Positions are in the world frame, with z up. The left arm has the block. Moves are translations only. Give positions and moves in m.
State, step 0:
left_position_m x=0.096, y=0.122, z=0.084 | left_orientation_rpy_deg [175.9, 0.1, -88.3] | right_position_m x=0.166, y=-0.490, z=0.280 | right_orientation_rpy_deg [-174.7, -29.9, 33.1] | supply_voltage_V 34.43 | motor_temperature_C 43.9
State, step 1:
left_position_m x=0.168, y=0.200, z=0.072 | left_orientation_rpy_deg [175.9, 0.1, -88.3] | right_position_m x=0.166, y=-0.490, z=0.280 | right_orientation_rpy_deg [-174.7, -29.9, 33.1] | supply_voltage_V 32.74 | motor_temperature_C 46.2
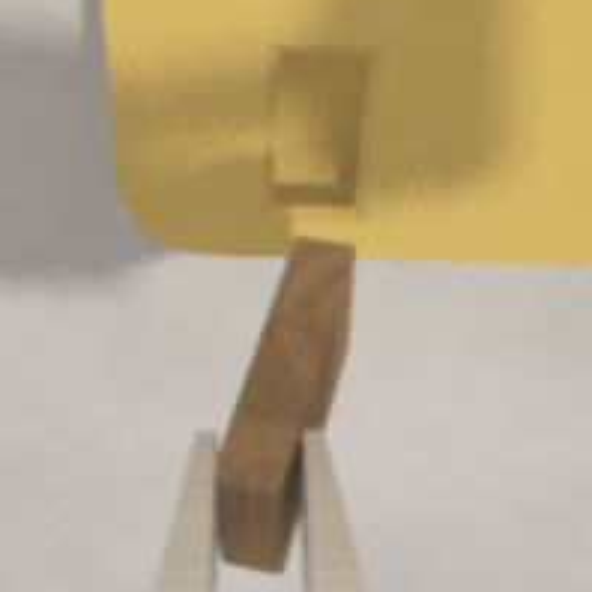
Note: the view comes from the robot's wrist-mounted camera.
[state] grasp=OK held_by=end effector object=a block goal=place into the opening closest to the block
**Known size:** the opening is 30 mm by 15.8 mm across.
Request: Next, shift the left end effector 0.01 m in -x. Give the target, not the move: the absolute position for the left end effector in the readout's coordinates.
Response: x=0.158, y=0.200, z=0.072

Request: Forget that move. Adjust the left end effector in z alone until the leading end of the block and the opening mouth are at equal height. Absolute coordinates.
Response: x=0.168, y=0.200, z=0.045

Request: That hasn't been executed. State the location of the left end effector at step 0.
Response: x=0.096, y=0.122, z=0.084
